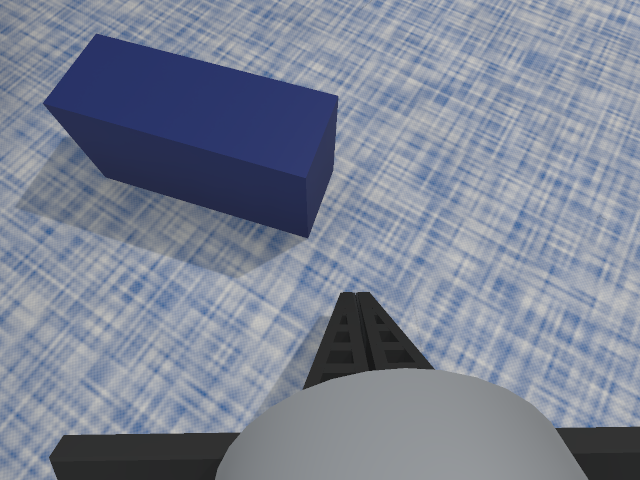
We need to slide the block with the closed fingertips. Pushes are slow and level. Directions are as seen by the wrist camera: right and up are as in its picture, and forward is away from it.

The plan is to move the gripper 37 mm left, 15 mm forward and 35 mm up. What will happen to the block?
It slides, and turns counterclockwise by about 5° (seen from above).
